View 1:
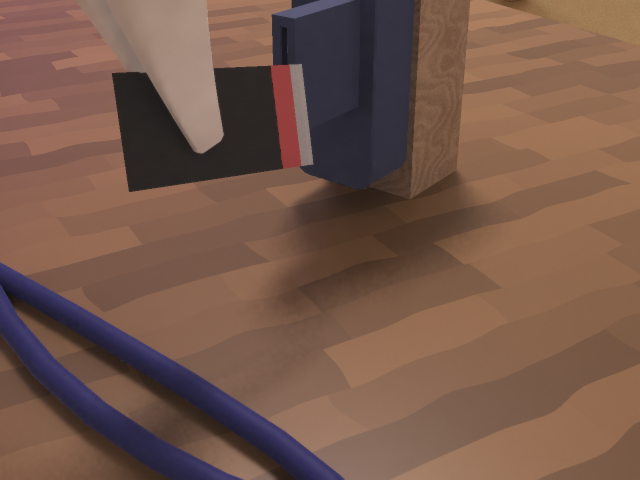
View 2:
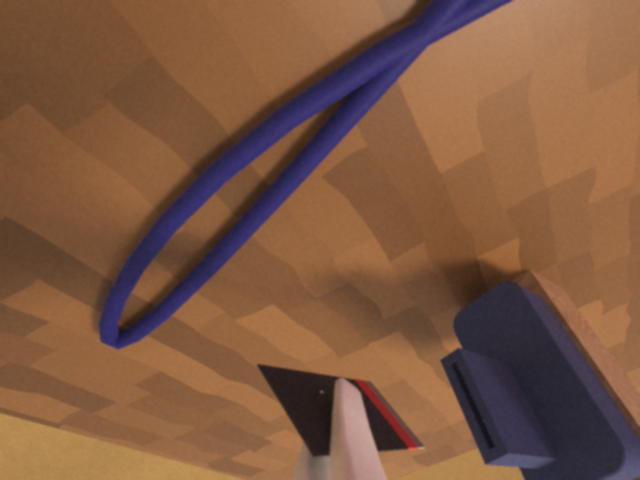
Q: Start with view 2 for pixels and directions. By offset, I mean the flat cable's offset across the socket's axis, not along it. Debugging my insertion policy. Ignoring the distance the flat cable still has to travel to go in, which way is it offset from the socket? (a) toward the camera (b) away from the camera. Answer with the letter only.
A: b
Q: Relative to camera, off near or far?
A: Far
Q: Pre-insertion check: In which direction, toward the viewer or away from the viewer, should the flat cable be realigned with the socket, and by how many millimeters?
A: Toward the viewer, 16.9 mm
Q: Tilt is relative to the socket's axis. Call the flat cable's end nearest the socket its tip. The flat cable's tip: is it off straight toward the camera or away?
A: Away, by 14°.
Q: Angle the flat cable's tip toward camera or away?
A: toward
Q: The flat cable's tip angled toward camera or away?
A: away
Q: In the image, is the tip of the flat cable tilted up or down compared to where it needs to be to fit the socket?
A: up
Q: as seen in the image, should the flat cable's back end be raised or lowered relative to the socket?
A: it should be raised.
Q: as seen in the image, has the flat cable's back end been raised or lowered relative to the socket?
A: it's been lowered.
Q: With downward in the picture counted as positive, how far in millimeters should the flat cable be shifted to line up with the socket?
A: -7.0 mm
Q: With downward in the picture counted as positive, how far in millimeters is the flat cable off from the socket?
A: +7.0 mm
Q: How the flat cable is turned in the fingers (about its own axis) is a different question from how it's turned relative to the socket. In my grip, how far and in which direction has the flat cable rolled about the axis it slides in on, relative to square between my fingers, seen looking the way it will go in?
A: 19° counterclockwise
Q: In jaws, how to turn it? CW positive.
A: +19°
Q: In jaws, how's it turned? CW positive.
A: -19°
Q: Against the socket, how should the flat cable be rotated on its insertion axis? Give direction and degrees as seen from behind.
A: Clockwise 19°
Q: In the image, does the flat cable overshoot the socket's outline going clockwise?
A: No.
